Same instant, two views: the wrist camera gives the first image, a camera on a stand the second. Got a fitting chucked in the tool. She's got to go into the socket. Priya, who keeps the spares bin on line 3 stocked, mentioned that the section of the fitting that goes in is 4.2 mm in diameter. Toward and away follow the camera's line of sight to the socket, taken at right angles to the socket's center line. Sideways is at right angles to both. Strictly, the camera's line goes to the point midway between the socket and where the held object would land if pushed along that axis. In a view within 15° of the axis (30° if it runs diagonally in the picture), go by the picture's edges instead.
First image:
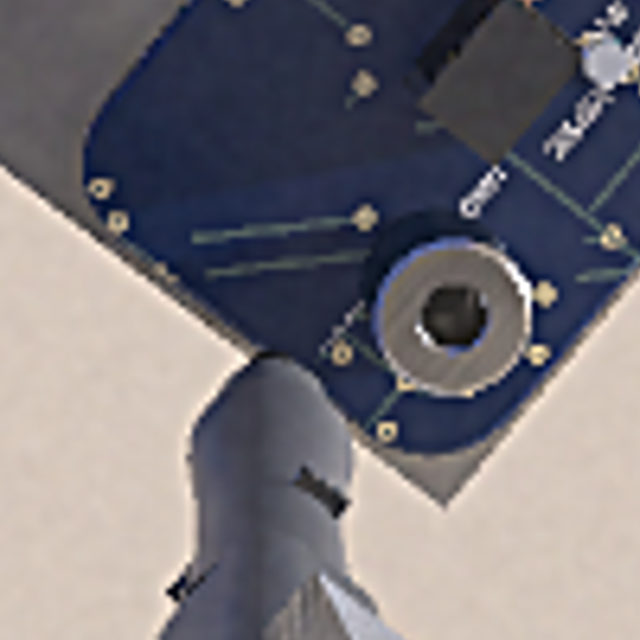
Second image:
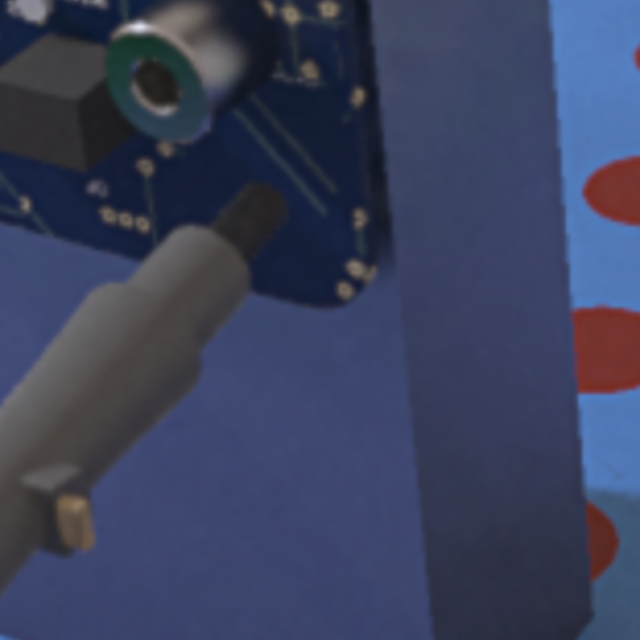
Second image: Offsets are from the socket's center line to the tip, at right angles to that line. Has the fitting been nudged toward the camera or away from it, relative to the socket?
Toward it

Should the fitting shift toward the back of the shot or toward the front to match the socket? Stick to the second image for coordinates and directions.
Toward the back

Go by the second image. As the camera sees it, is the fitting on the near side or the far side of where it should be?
the near side

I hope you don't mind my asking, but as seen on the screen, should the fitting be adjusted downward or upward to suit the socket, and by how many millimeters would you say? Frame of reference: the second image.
Upward, 12.8 mm

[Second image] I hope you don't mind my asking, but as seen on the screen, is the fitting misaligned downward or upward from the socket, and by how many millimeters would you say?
Downward, 12.8 mm

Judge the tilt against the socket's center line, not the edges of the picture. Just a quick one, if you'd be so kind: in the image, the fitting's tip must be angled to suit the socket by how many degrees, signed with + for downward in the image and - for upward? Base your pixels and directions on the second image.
+5°
